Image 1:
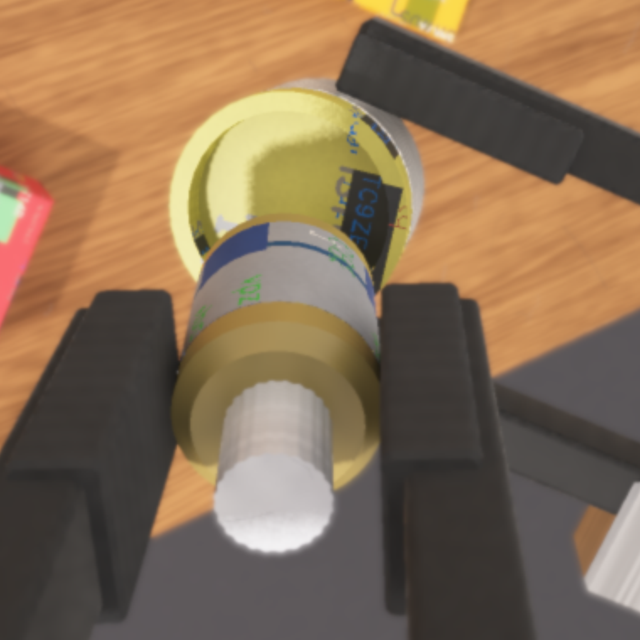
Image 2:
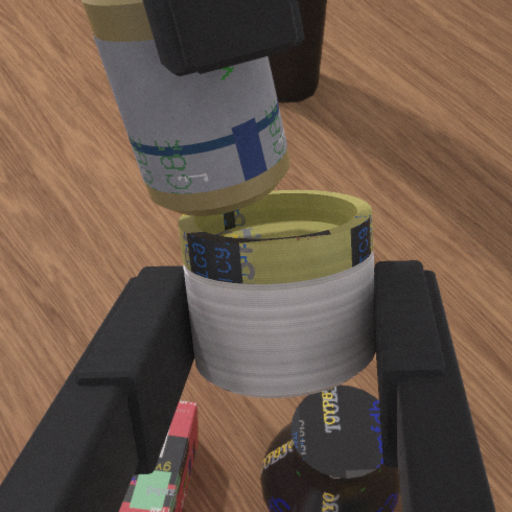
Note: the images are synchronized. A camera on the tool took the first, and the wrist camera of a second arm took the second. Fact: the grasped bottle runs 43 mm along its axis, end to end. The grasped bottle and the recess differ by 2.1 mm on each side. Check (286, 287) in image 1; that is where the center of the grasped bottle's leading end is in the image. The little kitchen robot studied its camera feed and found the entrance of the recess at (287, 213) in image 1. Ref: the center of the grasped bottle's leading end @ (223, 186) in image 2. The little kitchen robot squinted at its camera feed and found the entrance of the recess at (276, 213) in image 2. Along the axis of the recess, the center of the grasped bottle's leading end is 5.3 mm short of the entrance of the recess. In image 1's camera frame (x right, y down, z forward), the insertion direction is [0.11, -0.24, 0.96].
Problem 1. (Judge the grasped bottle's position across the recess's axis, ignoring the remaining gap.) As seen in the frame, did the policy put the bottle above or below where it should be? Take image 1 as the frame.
Below

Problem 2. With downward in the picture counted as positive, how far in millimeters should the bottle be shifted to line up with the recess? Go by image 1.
-7.8 mm

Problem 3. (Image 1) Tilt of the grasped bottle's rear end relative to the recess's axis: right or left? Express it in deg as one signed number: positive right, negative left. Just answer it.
+9.6

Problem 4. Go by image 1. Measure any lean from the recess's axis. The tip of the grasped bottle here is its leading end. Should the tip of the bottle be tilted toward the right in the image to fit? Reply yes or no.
yes

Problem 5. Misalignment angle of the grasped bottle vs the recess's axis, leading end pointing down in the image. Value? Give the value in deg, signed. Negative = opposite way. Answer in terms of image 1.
-11.4
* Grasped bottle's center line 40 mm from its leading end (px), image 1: (274, 485)
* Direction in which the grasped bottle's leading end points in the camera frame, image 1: [-0.06, -0.43, 0.90]
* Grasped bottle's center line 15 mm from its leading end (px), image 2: (195, 87)
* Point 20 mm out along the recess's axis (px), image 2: (265, 77)
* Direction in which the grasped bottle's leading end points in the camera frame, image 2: [0.14, 0.82, 0.55]
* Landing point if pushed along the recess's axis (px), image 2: (227, 222)
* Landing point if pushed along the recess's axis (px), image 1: (294, 276)

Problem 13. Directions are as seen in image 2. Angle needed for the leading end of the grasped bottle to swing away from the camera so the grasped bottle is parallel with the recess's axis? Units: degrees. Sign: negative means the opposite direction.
-12.4
